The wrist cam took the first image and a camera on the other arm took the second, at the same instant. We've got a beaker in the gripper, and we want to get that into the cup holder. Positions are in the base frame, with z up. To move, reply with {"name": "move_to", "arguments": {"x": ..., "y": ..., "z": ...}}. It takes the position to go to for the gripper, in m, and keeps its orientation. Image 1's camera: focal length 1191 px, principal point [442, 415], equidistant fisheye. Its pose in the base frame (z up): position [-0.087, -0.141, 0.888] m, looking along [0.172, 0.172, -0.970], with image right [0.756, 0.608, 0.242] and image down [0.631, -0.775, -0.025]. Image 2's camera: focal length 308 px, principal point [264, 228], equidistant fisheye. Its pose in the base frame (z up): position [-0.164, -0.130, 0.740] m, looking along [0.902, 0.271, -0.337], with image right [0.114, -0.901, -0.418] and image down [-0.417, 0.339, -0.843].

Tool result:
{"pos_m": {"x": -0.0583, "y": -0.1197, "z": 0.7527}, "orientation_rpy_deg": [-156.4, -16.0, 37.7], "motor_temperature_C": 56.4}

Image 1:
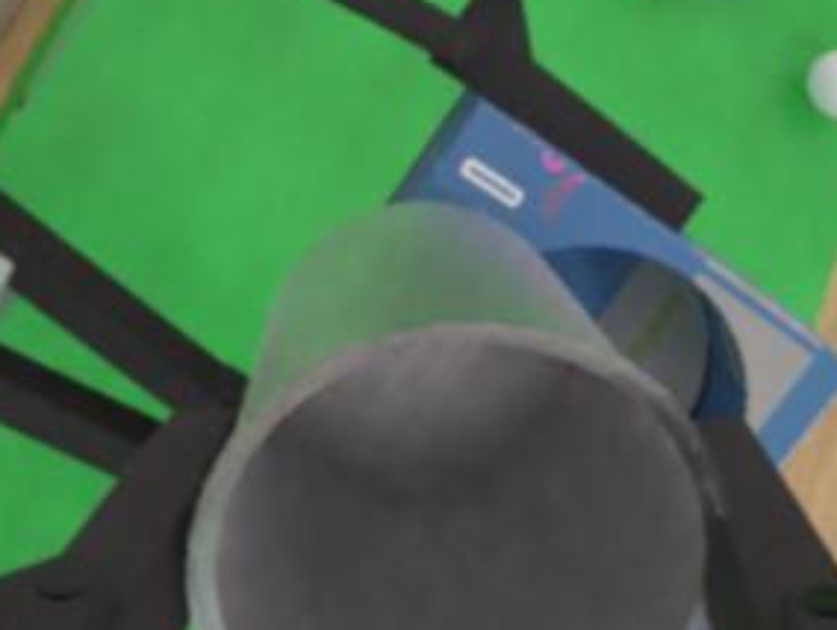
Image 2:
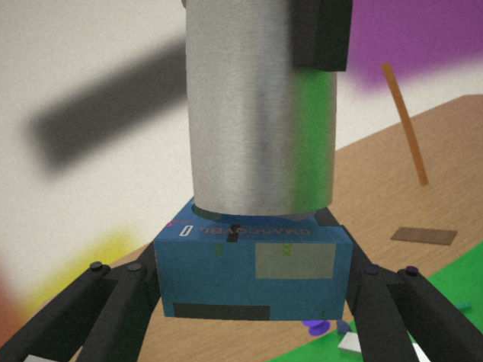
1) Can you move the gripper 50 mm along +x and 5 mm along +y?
{"name": "move_to", "arguments": {"x": -0.0083, "y": -0.1147, "z": 0.7527}}
